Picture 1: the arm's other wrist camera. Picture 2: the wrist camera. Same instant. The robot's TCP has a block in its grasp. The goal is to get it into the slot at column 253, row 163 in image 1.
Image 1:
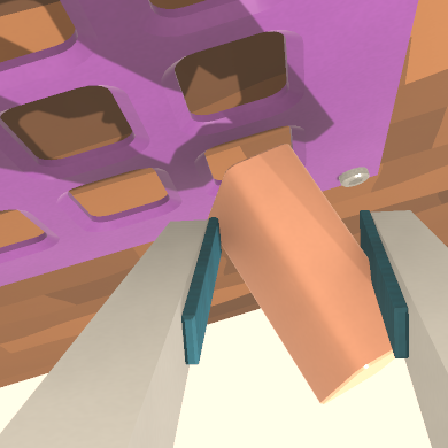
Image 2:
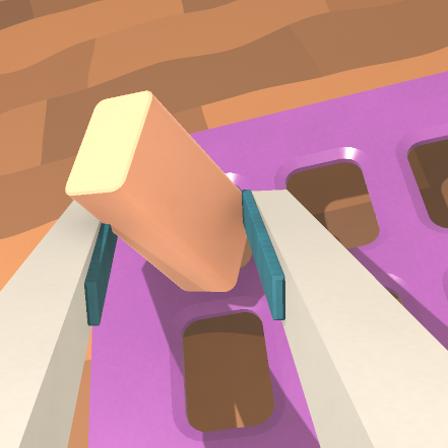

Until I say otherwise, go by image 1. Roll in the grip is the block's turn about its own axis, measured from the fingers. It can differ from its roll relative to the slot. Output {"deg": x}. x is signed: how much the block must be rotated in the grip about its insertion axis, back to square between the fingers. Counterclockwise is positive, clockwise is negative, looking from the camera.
{"deg": 19}

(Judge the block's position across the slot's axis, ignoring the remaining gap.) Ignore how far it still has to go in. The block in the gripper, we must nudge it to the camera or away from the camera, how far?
Away from the camera, 10.3 mm.

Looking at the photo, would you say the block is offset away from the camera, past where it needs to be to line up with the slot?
No

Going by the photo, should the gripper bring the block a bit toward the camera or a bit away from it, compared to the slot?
A bit away from the camera, 10.3 mm.

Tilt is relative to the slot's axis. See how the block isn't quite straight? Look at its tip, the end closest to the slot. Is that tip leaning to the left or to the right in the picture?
Left

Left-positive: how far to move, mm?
-2.1 mm

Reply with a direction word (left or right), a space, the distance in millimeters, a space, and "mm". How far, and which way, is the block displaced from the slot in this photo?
left 2.1 mm

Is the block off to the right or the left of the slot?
It's off to the left.

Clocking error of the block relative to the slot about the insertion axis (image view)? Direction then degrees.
CW 21 deg

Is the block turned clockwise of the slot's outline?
Yes.
